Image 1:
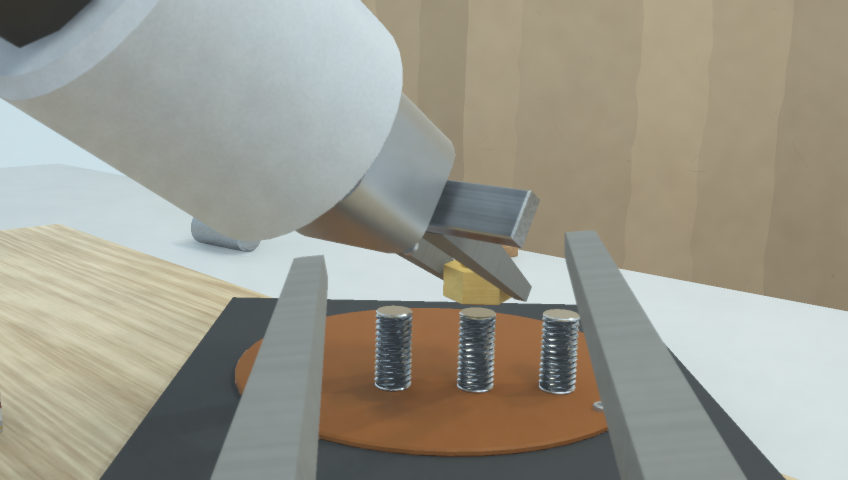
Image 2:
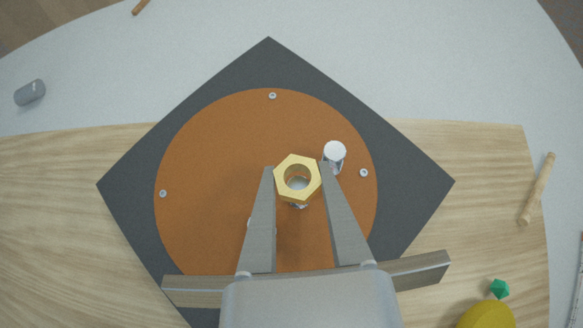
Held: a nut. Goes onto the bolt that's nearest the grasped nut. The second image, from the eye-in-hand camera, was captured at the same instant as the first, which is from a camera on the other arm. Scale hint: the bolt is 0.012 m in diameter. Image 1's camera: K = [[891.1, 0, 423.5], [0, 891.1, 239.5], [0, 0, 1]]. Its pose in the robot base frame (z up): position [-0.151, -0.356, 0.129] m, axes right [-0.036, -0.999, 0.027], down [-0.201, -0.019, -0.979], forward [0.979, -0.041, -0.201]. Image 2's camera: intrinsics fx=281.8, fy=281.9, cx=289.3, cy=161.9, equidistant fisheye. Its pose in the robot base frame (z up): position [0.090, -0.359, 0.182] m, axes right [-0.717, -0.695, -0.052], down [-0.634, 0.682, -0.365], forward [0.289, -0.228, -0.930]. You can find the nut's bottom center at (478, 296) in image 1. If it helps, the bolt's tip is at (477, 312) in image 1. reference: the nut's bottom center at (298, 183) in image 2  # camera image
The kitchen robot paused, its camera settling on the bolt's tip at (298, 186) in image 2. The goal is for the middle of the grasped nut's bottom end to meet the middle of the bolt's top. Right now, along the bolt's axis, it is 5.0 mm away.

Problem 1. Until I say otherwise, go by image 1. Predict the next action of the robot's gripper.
It's lined up and straight, so guide it straight on.
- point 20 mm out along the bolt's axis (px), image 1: (480, 250)
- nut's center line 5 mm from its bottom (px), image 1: (478, 281)
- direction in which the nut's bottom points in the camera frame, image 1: [-0.02, 0.98, 0.21]
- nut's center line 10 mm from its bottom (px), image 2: (297, 176)
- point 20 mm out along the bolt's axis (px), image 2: (297, 172)
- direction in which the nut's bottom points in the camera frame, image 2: [0.05, 0.36, 0.93]
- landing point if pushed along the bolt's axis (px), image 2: (298, 186)
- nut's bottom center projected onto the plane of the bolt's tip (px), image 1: (477, 312)
